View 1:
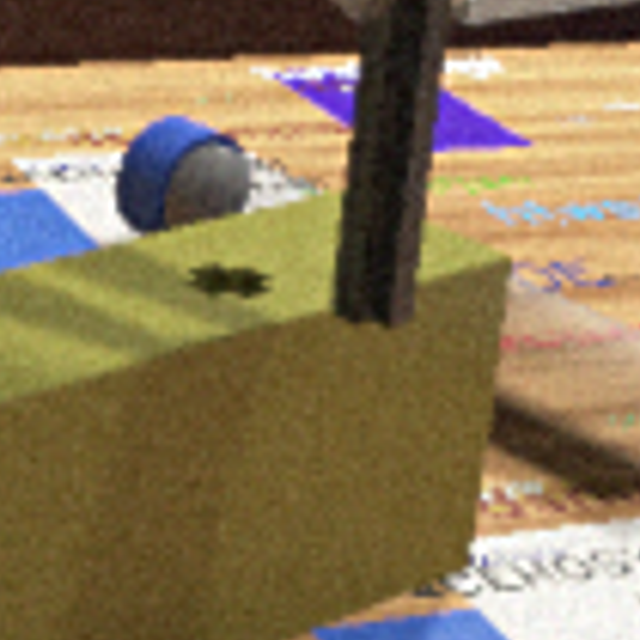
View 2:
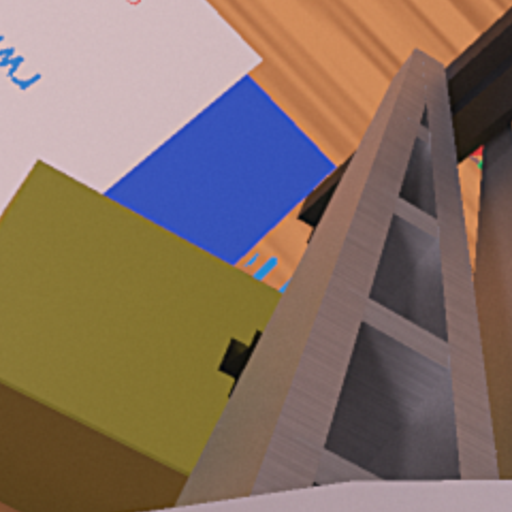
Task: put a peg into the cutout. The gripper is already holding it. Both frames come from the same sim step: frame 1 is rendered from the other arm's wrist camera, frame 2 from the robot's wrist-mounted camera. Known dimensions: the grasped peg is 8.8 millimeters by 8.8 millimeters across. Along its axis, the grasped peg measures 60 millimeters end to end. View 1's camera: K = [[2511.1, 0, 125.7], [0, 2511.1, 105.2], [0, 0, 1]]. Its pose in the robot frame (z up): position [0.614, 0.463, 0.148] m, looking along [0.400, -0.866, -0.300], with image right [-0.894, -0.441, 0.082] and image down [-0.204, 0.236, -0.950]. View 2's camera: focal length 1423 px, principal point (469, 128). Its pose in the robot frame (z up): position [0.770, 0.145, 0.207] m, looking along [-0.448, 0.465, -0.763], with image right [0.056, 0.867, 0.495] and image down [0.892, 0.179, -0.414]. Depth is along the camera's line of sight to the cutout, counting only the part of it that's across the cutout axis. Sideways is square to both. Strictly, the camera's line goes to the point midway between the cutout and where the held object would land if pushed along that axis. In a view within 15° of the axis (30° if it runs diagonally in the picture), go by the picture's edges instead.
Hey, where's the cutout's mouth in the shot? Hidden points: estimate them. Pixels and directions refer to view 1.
(229, 280)
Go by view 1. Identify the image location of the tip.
(370, 314)
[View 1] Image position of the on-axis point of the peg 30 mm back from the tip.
(402, 49)
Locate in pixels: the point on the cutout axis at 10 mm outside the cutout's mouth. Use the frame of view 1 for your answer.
(237, 199)
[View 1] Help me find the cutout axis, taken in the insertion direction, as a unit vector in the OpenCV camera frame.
[-0.08, 0.95, 0.30]
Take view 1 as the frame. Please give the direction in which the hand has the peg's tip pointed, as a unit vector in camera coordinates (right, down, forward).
[-0.08, 0.95, 0.30]
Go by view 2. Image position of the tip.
(327, 224)
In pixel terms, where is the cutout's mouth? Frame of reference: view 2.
(259, 371)
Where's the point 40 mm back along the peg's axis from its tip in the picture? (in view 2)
(476, 96)
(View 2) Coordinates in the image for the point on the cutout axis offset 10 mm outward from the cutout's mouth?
(290, 348)
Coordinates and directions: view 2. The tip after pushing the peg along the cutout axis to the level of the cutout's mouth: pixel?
(316, 234)
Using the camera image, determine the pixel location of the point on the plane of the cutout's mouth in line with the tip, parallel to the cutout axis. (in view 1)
(366, 345)
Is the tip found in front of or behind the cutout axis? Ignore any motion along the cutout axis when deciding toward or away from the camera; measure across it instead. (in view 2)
Behind
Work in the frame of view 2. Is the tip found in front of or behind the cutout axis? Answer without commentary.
Behind
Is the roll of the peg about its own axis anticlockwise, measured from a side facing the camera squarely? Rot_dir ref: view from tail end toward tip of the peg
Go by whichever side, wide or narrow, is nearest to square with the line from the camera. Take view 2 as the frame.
Yes
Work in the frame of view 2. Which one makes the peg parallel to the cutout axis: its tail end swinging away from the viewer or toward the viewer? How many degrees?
0°
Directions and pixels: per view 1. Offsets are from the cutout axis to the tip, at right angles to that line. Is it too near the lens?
Yes
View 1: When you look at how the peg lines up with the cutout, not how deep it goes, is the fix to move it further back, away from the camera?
Yes
